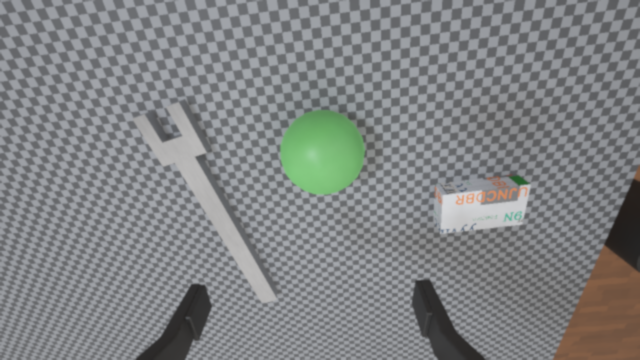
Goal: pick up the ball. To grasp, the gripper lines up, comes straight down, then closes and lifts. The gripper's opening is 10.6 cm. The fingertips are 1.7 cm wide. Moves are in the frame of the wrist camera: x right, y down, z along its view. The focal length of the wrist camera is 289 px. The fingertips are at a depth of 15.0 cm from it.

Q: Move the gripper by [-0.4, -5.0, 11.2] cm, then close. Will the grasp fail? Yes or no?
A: Yes
